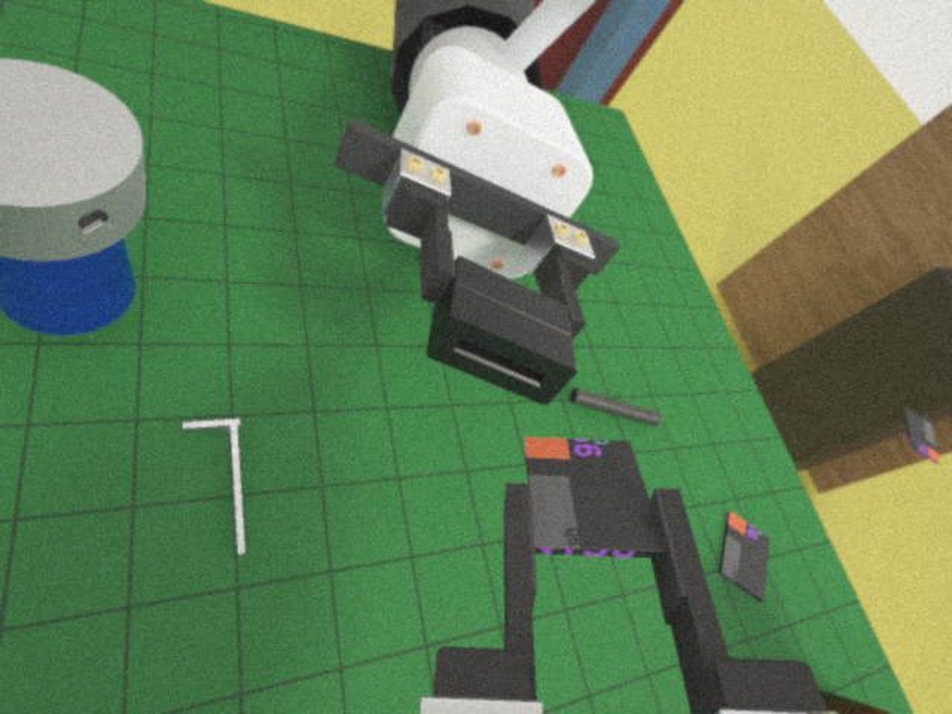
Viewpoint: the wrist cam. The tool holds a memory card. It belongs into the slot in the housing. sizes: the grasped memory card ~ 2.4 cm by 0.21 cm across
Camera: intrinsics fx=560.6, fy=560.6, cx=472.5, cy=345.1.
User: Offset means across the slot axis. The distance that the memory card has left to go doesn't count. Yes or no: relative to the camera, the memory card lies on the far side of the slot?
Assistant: Yes

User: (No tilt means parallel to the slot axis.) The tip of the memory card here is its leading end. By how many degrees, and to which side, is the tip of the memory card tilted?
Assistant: 2.2° to the left

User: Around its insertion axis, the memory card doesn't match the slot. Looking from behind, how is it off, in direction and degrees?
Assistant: Counter-clockwise by 27.3°

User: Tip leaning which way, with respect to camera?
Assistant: Away from the camera.

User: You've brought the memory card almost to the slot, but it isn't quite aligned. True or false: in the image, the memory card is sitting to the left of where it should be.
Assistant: False

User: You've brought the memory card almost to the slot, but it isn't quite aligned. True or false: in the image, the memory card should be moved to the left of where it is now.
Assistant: True
